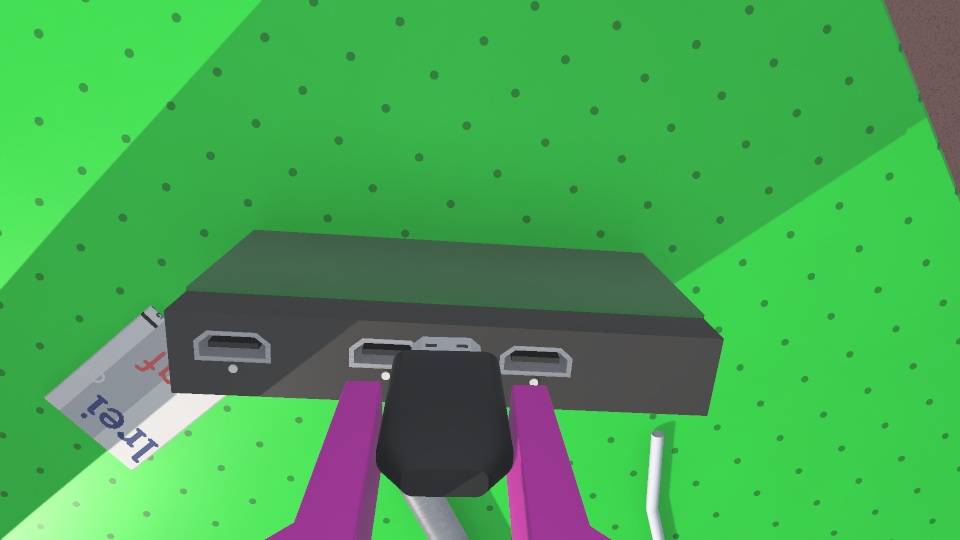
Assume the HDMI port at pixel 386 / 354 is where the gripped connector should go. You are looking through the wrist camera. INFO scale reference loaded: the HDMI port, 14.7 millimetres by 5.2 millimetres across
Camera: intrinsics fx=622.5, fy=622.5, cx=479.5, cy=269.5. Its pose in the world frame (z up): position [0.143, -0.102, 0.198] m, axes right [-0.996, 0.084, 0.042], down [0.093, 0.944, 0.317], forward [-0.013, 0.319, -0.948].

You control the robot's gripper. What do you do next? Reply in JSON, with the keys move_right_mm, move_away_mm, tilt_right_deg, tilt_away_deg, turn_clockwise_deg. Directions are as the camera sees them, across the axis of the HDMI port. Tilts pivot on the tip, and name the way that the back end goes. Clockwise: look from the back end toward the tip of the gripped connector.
{"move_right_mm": -12.6, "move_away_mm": 9.5, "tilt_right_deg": 0, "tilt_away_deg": 0, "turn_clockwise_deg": 1}
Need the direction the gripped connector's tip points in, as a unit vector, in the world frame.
[0.00, 0.00, -1.00]
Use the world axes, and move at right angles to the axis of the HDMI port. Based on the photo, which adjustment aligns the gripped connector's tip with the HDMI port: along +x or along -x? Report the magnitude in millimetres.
+x, 14.5 mm
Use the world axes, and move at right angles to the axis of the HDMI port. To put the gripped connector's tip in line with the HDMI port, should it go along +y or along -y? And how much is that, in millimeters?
+y, 6.3 mm
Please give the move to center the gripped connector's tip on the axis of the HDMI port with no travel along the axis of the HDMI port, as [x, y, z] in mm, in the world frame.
[14.5, 6.3, 0.0]
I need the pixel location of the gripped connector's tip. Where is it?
(446, 346)
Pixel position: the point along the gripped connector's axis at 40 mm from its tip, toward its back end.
(444, 466)
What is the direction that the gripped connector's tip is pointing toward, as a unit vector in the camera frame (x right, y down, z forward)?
[-0.05, -0.32, 0.95]
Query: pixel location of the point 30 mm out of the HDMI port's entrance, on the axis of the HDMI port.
(369, 427)
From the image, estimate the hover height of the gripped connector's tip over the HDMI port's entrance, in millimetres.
12.5 mm
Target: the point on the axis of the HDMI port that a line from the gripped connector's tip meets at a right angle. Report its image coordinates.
(380, 380)
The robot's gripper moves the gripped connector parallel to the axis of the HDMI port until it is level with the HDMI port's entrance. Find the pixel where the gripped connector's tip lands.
(446, 322)
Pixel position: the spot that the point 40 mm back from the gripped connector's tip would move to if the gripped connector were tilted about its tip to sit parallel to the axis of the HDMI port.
(443, 465)
